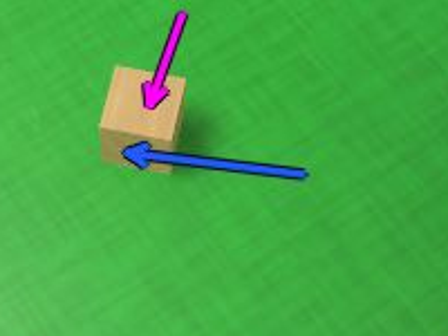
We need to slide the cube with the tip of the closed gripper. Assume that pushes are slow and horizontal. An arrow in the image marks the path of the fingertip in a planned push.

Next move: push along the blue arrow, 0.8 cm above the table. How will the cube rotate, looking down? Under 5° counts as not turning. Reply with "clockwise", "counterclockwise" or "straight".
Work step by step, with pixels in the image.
The push goes from [303, 174] to [127, 153].
In the image, it goes mostly left.
The center of mass is at [143, 120]. Projected to the push's height, it's at [143, 127].
The push's line passes below the center of mass.
Pushing left, below the center of mass, turns it clockwise.
Answer: clockwise
